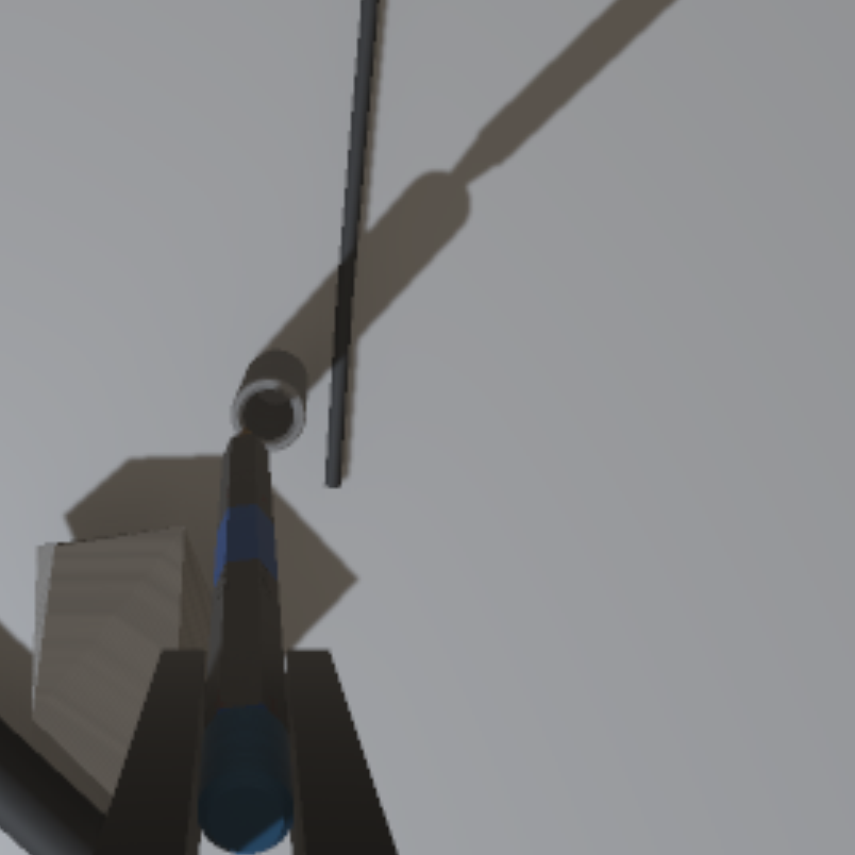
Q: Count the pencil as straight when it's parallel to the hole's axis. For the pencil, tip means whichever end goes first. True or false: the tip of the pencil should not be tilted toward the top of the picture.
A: True
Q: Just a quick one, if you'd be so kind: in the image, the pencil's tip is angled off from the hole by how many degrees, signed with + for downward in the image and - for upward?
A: -4°
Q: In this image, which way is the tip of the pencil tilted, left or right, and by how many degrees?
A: Left, 4 degrees
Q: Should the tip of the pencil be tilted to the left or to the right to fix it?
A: The tip should be tilted to the right.
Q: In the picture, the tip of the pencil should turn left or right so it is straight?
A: right
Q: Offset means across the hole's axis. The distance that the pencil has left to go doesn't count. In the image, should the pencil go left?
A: No
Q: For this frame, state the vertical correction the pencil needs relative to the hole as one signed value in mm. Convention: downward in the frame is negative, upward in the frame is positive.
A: +2.9 mm
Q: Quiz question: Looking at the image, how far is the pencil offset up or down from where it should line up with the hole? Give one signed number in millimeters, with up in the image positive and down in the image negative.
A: -2.9 mm
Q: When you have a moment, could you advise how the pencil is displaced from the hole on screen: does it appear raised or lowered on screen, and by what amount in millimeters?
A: Lowered, 2.9 mm
